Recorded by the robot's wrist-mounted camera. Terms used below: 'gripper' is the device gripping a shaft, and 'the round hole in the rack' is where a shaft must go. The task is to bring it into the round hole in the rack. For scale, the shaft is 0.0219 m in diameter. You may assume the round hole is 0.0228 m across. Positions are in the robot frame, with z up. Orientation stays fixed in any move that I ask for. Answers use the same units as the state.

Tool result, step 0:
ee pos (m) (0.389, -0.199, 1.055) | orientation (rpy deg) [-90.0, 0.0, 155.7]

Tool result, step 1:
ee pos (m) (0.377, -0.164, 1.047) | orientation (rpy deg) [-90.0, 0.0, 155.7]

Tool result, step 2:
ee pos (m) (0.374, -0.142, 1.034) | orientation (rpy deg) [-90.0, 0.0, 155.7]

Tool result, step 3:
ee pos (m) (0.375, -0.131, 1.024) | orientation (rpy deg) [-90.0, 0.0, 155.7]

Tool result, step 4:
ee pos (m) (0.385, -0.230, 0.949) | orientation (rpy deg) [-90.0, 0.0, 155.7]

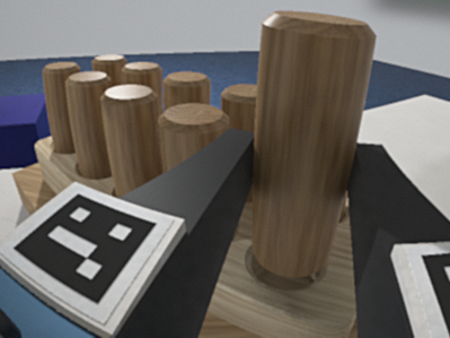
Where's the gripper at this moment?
(0.385, -0.230, 0.949)
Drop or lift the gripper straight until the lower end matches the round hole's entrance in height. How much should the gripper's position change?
(0.000, 0.000, -0.011)
